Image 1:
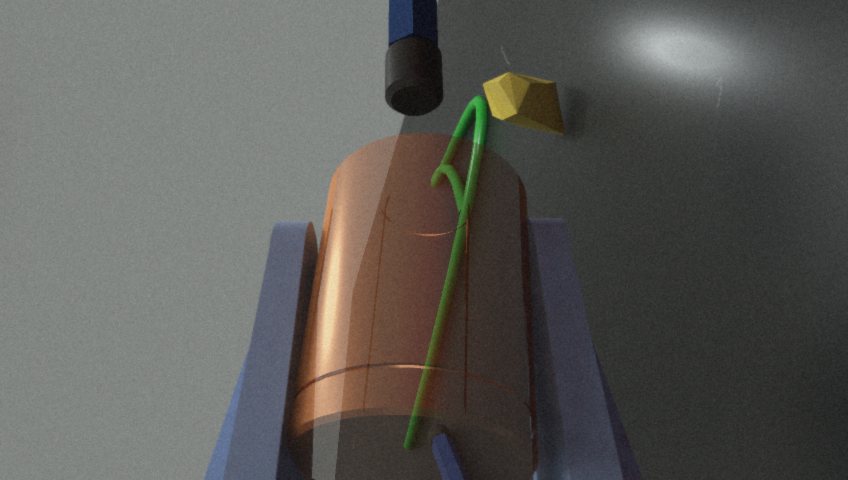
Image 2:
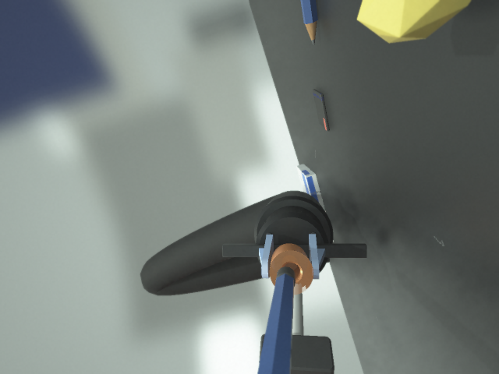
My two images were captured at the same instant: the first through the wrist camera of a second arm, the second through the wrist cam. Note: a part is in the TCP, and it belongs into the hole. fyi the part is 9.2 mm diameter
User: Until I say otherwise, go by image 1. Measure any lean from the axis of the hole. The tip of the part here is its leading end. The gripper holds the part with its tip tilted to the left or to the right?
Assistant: The tip is tilted to the right.
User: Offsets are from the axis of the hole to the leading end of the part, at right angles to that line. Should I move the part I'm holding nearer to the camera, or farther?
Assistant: I should move it nearer.
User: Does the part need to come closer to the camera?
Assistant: Yes.
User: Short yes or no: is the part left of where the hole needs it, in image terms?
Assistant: Yes
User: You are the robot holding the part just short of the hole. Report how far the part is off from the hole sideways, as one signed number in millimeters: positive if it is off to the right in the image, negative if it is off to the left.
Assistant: -3 mm
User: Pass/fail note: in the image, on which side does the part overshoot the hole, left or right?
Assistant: Left
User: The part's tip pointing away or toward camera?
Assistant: away
